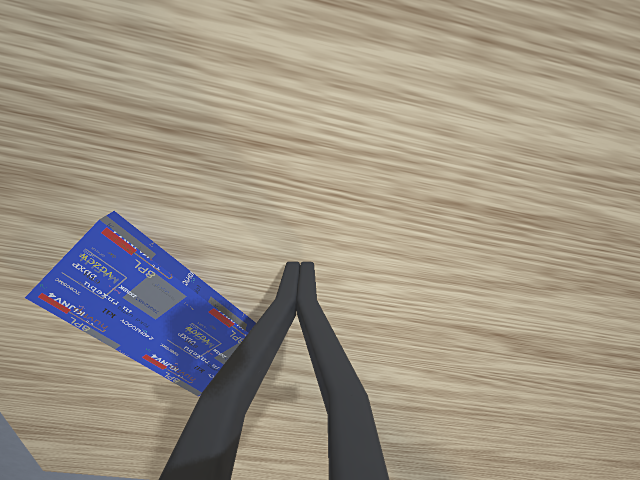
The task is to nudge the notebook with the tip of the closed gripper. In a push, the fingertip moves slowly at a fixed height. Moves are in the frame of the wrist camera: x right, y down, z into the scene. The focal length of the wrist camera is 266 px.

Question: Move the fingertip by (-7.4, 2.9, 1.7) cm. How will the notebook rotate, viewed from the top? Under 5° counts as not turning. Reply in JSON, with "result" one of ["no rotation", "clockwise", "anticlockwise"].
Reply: {"result": "no rotation"}

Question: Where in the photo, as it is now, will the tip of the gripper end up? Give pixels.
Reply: (185, 313)

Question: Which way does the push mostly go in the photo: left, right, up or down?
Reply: left

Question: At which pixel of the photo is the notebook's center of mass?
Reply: (164, 321)

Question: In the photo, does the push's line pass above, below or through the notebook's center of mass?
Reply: Through it
